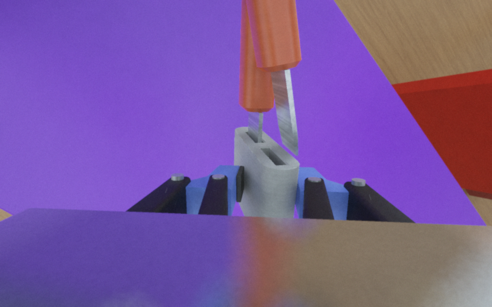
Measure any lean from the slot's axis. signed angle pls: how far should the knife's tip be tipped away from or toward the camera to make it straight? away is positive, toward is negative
-4°
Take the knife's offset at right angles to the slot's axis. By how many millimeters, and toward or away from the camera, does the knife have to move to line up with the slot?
7.1 mm toward the camera.
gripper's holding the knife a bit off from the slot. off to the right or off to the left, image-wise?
to the right
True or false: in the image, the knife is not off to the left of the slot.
True
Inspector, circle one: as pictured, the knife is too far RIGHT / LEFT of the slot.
Right
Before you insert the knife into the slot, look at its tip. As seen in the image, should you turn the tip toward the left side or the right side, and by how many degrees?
The left side, 12 degrees
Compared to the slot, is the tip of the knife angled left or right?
Right.
